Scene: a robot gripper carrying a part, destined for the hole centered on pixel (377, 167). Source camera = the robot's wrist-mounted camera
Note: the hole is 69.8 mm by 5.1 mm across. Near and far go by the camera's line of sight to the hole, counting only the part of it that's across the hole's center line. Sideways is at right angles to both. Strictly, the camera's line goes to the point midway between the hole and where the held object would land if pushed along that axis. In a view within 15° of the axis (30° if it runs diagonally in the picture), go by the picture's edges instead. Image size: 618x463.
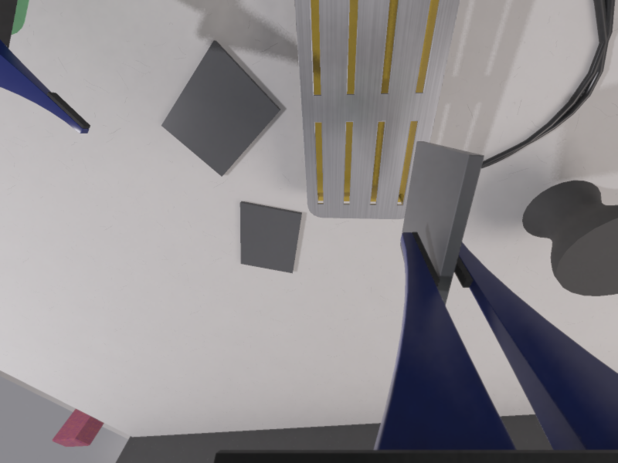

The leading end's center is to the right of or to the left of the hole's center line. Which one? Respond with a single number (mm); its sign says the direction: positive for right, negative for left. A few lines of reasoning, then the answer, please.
Leading end at (410, 196), hole at (377, 167)
Gap along the axis ≈ 50.1 mm
Pushed straight in, it lands at (398, 168)
Its miss has a component of 19.6 px right
Scale that way ≈ 1.3 px/mm
Offset = 19.6 / 1.3 = 15.1 mm
So: 15.1
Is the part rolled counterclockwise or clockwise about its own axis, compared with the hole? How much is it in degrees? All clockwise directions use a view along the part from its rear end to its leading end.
2° clockwise
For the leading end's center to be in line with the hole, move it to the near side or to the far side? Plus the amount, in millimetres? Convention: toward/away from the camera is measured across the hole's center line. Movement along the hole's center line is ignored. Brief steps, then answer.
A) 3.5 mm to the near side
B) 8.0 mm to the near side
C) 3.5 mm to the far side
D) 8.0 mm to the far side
Leading end at (410, 196), hole at (377, 167)
Gap along the axis ≈ 50.1 mm
Pushed straight in, it lands at (398, 168)
Its miss has a component of 9.1 px to the far side
Scale that way ≈ 1.14 px/mm
Offset = 9.1 / 1.14 = 8.0 mm
So: B
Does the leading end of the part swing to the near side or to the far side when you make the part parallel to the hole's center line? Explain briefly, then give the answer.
If it were straight, the part would be seen about 30° from end-on
It's seen about 16° from end-on
Its rear end leans 30 - 16 = 14° to the near side, so its leading end points to the far side
So: Near side
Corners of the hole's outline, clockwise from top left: (378, 121), (385, 121), (376, 204), (370, 204)
